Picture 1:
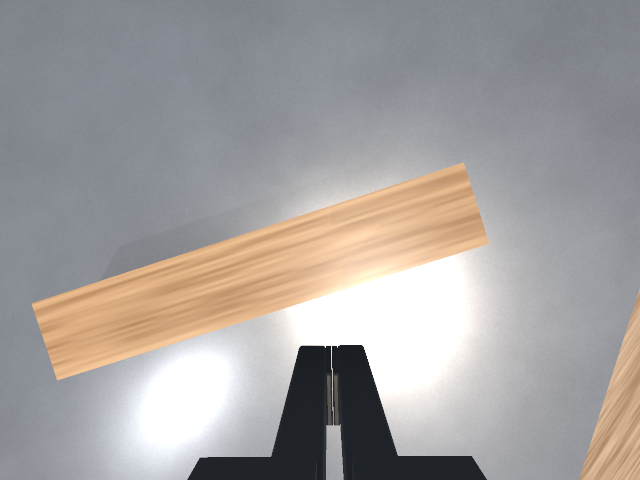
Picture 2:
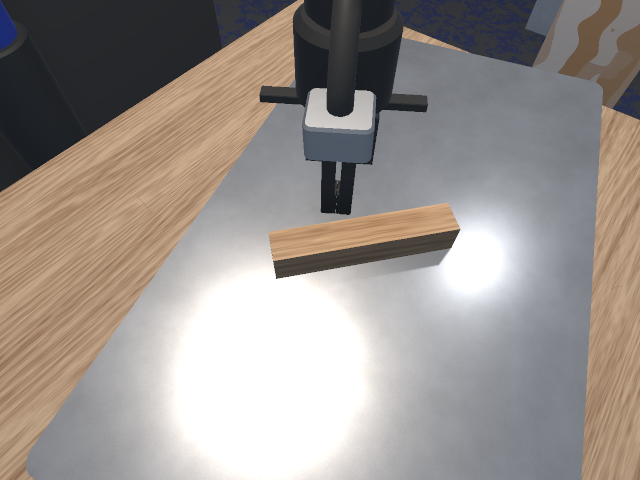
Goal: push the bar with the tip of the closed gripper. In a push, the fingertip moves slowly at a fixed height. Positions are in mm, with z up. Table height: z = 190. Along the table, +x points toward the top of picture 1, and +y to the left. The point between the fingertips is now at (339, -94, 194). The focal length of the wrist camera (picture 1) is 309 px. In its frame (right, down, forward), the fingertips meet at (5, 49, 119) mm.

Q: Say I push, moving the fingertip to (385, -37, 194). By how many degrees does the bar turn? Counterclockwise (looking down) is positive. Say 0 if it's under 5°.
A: -26
